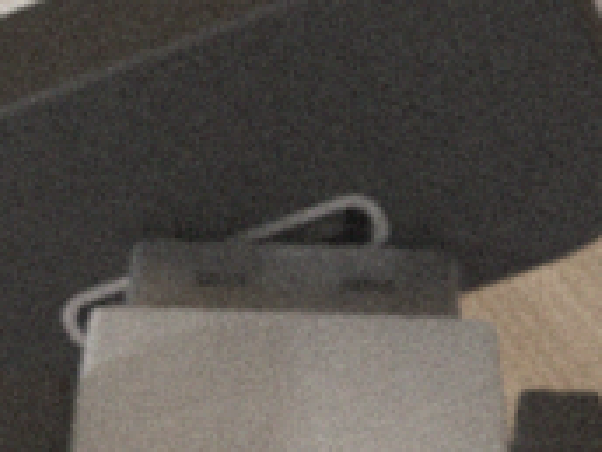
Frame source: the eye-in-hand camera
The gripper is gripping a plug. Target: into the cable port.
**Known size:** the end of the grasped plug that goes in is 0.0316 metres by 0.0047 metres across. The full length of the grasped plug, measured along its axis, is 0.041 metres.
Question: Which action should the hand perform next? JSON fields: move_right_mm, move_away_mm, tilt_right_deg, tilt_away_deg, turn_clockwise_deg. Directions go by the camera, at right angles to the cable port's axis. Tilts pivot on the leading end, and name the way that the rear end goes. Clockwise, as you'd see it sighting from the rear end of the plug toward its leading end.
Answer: {"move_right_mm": -6.8, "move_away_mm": 3.1, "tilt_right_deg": 1, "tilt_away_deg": -1, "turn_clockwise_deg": -26}

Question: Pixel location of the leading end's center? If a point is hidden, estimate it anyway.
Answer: (294, 262)

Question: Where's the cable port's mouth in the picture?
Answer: (224, 274)

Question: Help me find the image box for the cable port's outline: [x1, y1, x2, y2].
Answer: [75, 206, 376, 339]

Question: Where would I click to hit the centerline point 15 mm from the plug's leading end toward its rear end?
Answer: (292, 379)

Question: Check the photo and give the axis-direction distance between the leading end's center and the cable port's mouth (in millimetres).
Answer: 1.8

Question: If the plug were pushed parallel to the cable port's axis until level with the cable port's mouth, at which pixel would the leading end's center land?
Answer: (294, 250)
